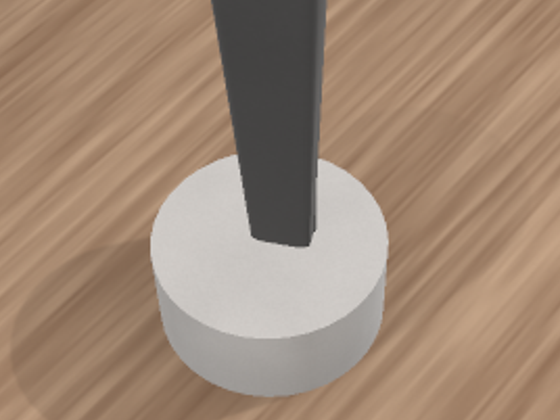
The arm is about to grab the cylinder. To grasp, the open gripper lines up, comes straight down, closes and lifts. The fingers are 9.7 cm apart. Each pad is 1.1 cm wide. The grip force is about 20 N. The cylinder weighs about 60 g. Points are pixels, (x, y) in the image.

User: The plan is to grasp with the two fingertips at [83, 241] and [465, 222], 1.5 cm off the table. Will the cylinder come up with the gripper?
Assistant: Yes.
